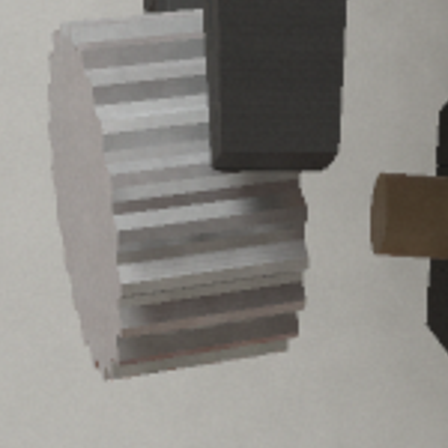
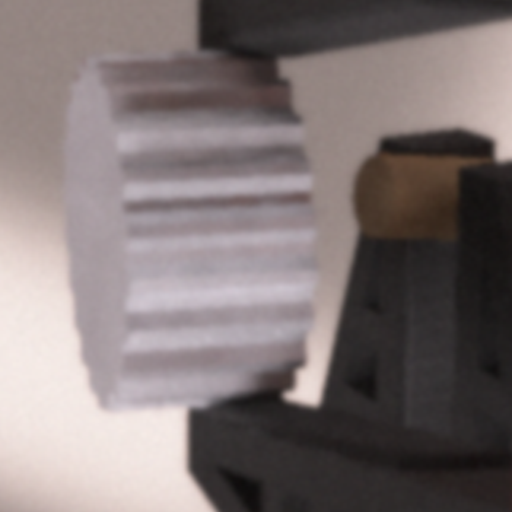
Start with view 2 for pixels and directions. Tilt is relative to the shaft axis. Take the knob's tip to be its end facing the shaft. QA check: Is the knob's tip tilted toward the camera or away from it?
The tip is tilted 12° toward the camera.
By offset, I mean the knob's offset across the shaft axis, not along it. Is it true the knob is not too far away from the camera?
Yes
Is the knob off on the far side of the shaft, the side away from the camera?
No
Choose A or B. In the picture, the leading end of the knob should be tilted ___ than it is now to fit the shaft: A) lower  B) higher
A
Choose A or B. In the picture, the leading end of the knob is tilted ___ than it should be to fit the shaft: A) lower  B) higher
B
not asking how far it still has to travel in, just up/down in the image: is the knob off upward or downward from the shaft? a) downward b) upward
a
